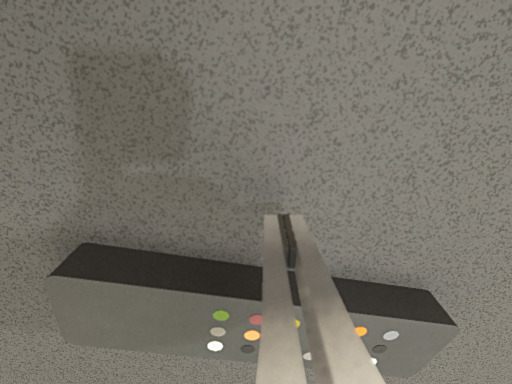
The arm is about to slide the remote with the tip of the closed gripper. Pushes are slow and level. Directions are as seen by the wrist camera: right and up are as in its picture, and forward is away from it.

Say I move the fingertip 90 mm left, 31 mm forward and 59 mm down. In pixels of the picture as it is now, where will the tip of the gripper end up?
(98, 329)

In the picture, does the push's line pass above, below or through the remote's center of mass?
Above it

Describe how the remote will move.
It slides, and turns counterclockwise by about 25° (seen from above).
